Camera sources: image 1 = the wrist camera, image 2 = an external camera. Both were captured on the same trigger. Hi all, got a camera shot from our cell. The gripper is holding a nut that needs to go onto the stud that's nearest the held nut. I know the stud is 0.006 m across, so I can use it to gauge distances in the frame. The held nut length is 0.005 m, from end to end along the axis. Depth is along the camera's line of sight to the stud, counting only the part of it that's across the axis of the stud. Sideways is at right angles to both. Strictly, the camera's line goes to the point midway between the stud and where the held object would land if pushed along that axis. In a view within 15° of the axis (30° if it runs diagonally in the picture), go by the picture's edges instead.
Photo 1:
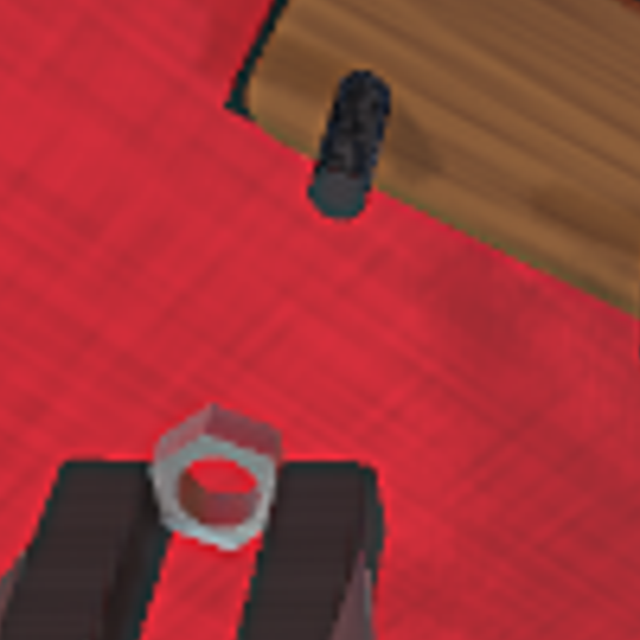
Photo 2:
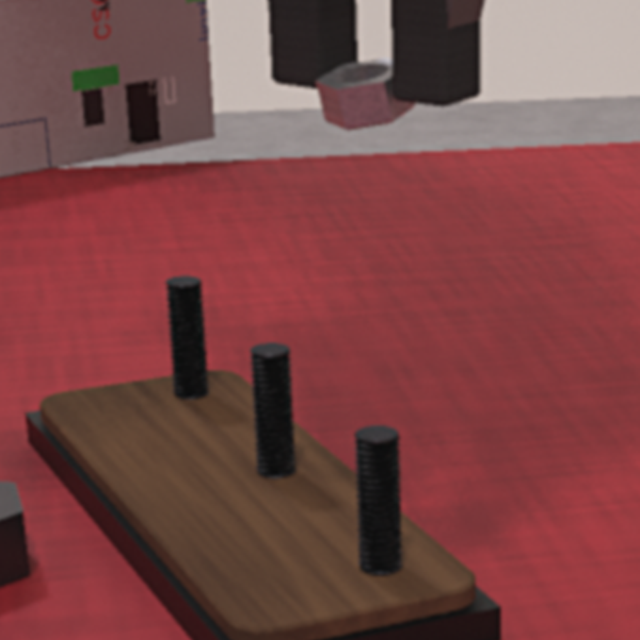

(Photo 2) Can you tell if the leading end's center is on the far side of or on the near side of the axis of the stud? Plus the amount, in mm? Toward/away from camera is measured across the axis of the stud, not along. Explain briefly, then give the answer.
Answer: Photo 2: leading end at (370, 114), stud at (377, 432)
Photo 1: leading end at (226, 460), stud at (337, 197)
Let g be the gap along the axis, d the offset away from photo 2's camera, and s the offset to the right in photo 2
s ≈ 0.3 mm
In photo 2 it looks 37.8 mm out along the axis: 0.94 g + 0.35 d = 37.8
In photo 1 it looks -3.0 mm across the axis (right is positive): 0.83 d - 0.56 s = -3.0
Solving: g = 41.5 mm, d = -3.4 mm
Answer: near side, 3.4 mm
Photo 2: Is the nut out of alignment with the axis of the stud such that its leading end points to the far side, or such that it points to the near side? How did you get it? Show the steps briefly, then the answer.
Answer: If it were straight, the nut would be seen about 78° from end-on
It's seen about 73° from end-on
Its tail end leans 78 - 73 = 5° to the near side, so its leading end points to the far side
Answer: far side
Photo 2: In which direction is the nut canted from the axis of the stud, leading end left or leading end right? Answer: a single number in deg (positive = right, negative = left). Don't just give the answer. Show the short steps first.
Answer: Leading end at (370, 114)
10 mm back along its center line: (352, 32)
If it were straight, that would be at (368, 28)
The difference has a component of 15.8 px left
At about 8.62 px/mm, that's 15.8 / 8.62 = 1.8 mm
Its tail end leans asin(1.8 / 10) = 10° that way, so its leading end points right
Answer: 10
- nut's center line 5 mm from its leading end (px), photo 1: (218, 492)
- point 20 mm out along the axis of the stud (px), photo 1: (303, 321)
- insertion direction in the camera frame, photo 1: [0.01, -0.72, 0.70]
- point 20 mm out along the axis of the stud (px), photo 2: (373, 283)
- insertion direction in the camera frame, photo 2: [-0.02, 0.90, 0.43]
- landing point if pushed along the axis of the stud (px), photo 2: (379, 441)
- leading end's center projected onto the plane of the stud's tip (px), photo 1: (310, 174)
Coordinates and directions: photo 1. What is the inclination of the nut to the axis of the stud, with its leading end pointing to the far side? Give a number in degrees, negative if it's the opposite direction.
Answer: 12
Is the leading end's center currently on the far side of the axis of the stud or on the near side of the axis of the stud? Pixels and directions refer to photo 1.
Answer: near side
